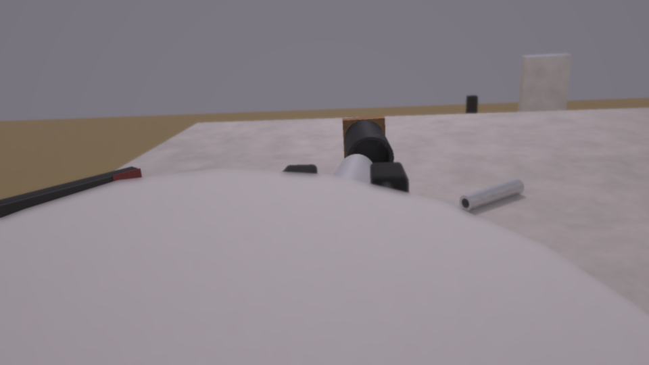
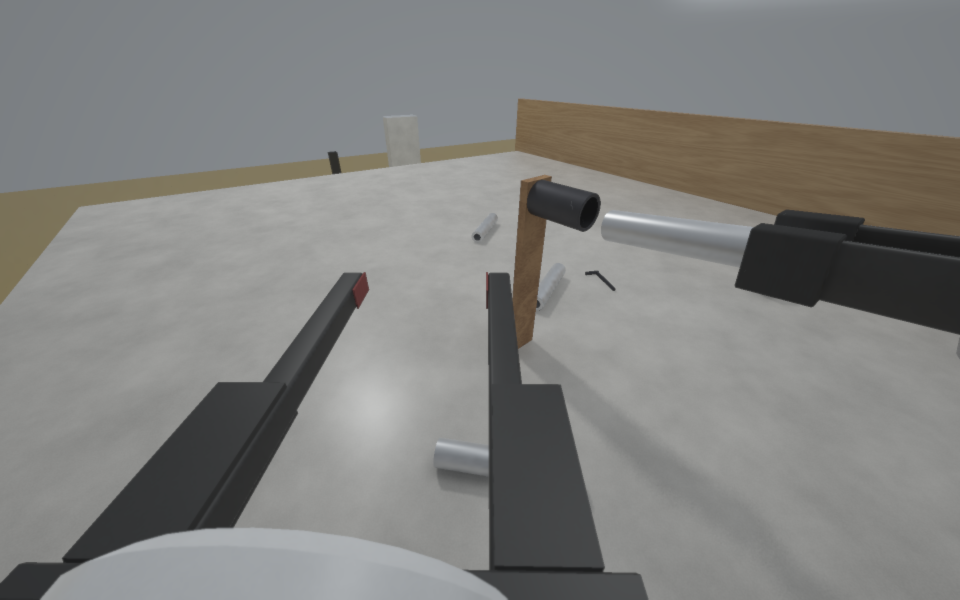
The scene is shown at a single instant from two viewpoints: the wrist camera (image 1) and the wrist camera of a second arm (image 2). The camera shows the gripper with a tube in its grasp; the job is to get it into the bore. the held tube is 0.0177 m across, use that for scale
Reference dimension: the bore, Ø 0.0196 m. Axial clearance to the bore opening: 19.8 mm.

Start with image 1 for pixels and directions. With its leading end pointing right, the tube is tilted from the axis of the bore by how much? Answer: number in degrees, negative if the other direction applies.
+4.0
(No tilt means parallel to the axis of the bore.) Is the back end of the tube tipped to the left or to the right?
left
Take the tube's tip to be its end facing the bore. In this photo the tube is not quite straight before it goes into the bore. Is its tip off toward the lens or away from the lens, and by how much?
Away from the lens, 10.9°
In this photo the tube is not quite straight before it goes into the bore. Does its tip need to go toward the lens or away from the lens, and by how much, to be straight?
Toward the lens, 10.9°
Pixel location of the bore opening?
x=370, y=159
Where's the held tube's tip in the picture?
x=356, y=172
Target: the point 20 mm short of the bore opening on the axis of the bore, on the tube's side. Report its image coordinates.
x=374, y=170
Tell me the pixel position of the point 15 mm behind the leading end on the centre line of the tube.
x=355, y=176
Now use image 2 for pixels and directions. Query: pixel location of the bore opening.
x=589, y=213
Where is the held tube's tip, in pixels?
x=610, y=225
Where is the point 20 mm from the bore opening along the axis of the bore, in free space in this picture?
x=618, y=221
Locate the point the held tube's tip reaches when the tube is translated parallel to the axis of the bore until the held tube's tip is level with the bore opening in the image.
x=581, y=216
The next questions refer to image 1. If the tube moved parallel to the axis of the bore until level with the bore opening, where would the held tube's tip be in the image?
x=354, y=160
